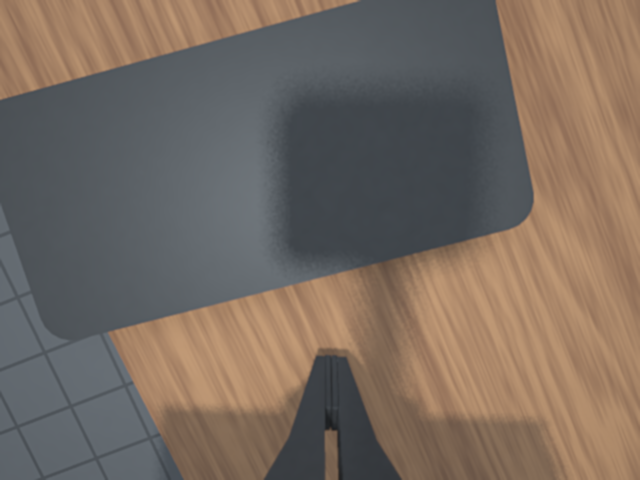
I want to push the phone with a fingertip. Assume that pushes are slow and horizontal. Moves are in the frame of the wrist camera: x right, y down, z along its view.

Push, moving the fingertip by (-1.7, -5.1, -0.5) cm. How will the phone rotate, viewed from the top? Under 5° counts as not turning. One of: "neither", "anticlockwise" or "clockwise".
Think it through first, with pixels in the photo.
The push goes from (330, 365) to (279, 216).
In the photo, it goes mostly up.
The center of mass is at (260, 167).
The push's line passes through the center of mass.
Pushing up, through the center of mass, slides it with almost no turn.
Answer: neither
